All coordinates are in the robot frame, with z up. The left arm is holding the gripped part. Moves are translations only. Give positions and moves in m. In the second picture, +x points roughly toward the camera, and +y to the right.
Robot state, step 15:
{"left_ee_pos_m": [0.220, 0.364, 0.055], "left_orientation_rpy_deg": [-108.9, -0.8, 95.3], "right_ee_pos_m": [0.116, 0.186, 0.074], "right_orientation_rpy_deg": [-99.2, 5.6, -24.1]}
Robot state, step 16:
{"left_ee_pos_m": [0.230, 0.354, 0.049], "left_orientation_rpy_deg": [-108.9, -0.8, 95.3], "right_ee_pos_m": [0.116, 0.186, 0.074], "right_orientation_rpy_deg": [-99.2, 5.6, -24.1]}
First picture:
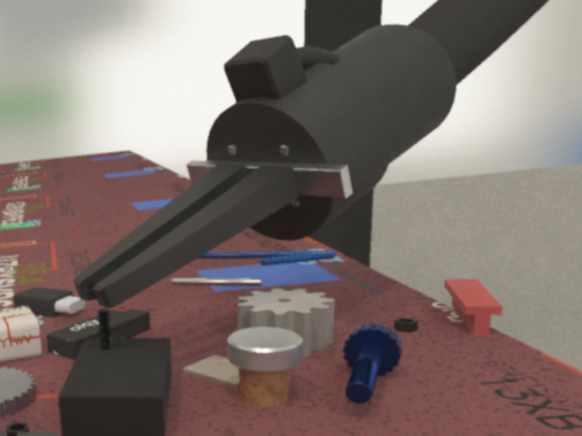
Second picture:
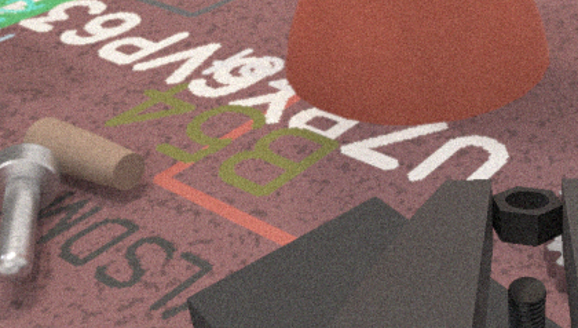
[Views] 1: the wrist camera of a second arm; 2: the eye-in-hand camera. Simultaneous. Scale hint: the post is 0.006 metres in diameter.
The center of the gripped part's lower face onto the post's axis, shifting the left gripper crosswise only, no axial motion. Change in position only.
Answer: [0.004, 0.000, 0.000]

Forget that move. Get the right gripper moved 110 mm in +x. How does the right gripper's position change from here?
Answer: [0.110, 0.000, 0.000]
